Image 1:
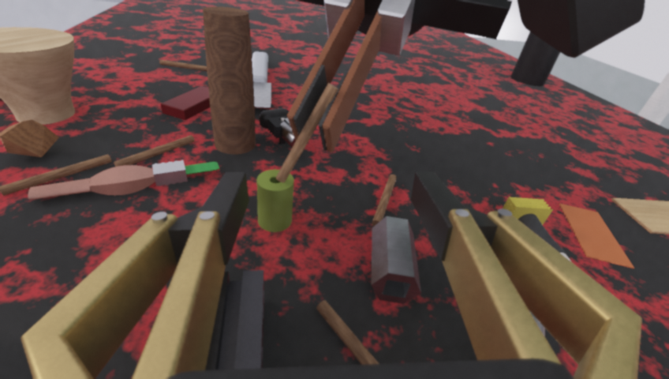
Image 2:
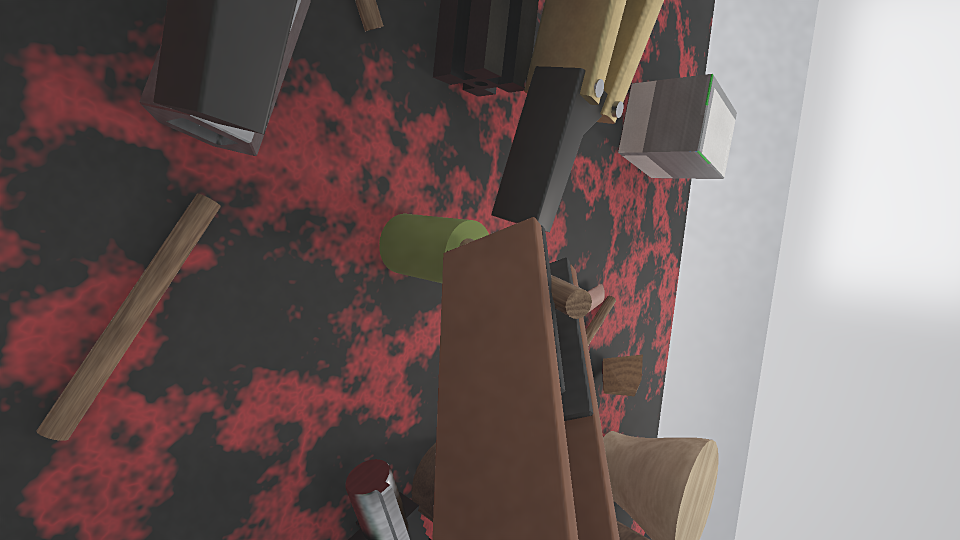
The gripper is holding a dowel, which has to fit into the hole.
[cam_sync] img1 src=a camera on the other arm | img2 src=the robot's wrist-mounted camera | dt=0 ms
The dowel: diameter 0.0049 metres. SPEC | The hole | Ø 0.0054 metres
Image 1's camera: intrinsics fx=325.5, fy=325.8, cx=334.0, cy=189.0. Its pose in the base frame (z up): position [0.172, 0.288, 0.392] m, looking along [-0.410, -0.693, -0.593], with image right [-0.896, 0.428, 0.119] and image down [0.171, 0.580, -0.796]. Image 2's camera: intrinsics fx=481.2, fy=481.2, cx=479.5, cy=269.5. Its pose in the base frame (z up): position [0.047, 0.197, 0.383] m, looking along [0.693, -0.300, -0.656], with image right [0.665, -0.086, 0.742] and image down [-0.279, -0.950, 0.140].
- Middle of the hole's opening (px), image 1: (275,179)
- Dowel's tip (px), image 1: (280,179)
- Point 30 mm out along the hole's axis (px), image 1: (276,122)
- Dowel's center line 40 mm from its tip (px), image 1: (322,106)
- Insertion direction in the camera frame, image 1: [-0.12, 0.80, 0.59]
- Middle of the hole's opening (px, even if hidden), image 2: (469,254)
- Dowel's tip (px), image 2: (468,247)
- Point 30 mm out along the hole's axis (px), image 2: (570,270)
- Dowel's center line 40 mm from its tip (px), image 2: (548,288)
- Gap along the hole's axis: 1.4 mm
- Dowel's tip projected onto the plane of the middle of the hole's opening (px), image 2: (464,247)
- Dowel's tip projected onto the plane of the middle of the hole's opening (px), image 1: (280,181)
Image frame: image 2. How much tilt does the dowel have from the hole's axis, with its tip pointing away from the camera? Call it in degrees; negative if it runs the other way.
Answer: 25
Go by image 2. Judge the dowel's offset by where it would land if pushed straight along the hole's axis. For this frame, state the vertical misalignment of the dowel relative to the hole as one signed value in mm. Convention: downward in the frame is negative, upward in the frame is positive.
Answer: +1.6 mm
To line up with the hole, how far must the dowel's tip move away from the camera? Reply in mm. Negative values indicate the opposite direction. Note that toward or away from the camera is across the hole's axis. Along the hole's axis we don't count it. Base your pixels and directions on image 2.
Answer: 2.4
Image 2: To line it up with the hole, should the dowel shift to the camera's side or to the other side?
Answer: the other side
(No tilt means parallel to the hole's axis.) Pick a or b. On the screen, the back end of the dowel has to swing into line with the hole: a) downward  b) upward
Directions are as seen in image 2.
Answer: b
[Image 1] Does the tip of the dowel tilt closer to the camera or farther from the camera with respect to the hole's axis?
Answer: Closer
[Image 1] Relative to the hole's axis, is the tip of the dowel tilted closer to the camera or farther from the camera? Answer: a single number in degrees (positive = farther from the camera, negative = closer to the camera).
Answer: -7
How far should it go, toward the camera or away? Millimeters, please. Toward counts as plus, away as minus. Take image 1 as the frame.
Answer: -1.7 mm
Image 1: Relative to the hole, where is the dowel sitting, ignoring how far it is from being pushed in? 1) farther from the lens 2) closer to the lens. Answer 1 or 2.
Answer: 2
